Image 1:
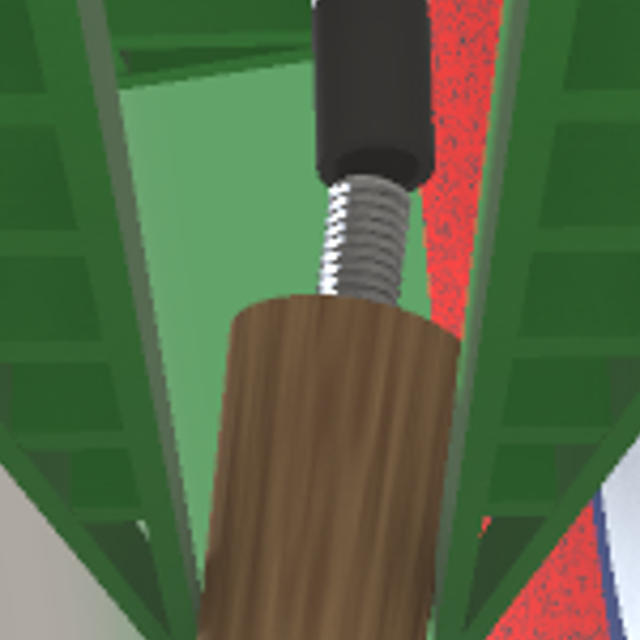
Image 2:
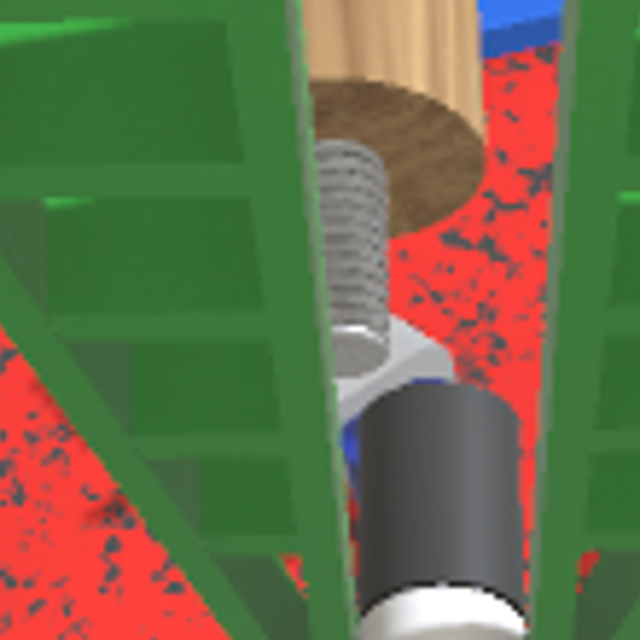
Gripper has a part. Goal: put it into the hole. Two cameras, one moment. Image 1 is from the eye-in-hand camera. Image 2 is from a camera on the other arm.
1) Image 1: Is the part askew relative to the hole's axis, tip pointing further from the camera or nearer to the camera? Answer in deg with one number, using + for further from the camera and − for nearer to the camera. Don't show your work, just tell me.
0
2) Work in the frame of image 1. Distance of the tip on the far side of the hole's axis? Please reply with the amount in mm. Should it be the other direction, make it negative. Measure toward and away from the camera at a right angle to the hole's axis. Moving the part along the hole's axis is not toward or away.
-7
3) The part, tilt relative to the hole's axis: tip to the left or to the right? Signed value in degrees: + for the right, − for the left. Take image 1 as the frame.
10
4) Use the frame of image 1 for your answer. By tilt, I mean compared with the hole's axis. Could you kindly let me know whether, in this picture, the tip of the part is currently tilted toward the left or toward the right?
The tip is tilted toward the right.
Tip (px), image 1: (371, 195)
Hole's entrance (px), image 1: (376, 169)
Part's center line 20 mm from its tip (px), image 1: (343, 403)
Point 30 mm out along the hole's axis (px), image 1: (387, 470)
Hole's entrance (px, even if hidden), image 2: (438, 429)
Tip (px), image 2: (336, 356)
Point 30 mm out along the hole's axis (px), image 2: (433, 86)
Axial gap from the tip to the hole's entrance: 6 mm
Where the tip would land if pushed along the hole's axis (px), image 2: (336, 431)
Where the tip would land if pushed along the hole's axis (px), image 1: (368, 130)
